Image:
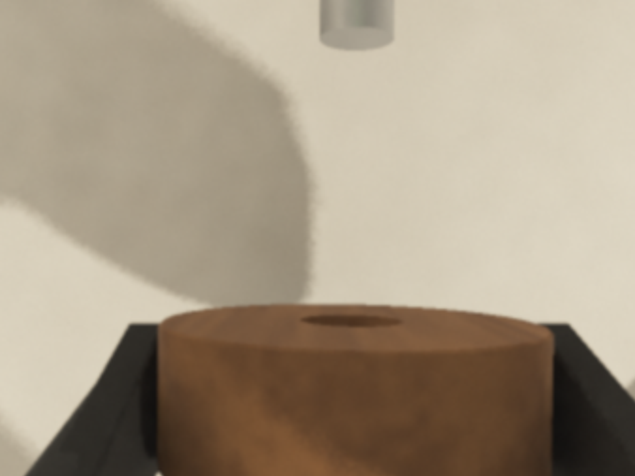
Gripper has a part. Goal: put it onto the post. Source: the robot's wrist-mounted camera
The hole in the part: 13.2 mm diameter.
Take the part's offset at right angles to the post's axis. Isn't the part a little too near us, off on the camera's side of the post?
No
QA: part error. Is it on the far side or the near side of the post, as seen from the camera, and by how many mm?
Far side, 2 mm
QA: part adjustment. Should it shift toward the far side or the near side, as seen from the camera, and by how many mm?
Near side, 2 mm
